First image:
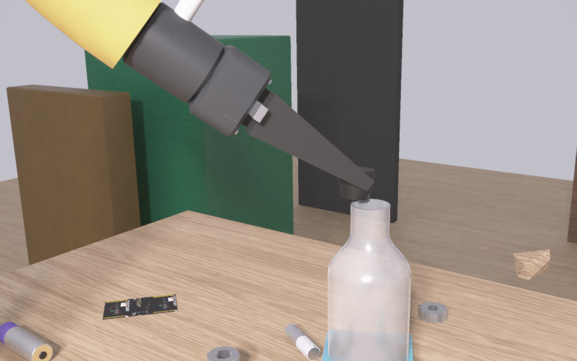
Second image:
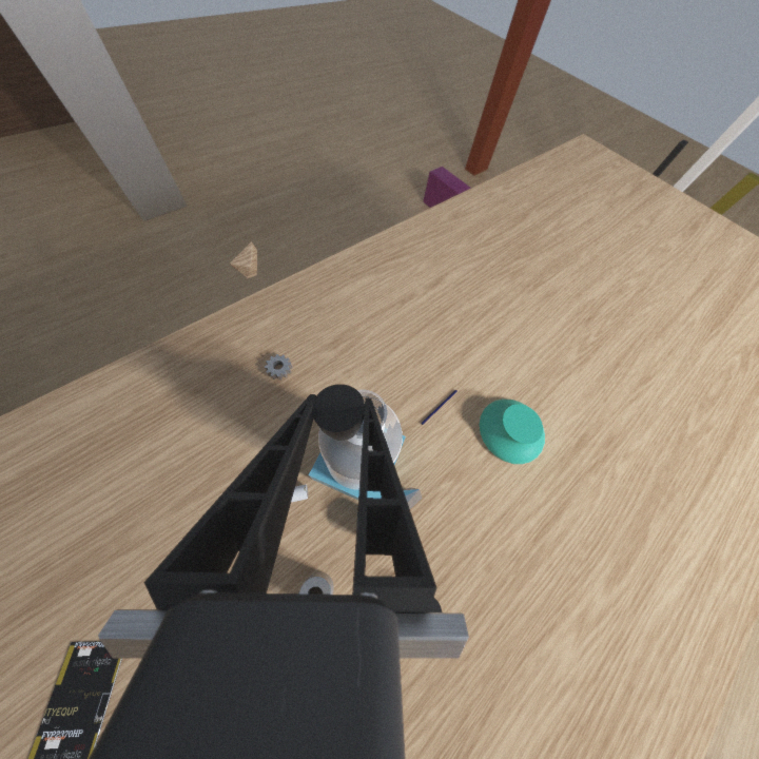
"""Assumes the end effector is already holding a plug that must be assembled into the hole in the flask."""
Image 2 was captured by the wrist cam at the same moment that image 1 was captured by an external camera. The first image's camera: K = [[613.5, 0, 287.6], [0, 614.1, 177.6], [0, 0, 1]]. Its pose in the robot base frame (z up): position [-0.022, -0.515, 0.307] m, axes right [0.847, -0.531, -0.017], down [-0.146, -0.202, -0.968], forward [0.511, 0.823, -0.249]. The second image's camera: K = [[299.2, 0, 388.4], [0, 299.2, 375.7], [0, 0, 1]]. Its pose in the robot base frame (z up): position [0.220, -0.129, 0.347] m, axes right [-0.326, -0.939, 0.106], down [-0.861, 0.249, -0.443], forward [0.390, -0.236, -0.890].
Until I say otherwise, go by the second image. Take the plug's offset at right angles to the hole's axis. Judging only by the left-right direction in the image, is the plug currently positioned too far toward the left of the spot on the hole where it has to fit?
Yes
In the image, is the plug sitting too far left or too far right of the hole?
Left
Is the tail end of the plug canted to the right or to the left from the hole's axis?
left
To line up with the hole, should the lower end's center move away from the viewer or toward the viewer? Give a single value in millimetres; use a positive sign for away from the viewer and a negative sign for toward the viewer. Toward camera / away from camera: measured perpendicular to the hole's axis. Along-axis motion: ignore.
7.9
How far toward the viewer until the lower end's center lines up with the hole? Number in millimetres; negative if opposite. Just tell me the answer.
-7.9
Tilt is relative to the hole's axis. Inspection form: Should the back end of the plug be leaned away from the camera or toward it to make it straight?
The back end should be leaned 4° toward the camera.
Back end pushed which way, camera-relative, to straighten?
Toward the camera.
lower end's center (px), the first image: (355, 197)
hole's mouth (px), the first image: (370, 204)
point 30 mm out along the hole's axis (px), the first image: (371, 167)
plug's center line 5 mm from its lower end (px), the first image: (355, 191)
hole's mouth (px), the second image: (363, 411)
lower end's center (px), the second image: (342, 422)
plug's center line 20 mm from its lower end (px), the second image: (339, 409)
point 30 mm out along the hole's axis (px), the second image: (364, 393)
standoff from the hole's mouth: 3.0 mm
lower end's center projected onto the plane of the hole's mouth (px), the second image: (342, 424)
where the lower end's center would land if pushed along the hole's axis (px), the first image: (355, 201)
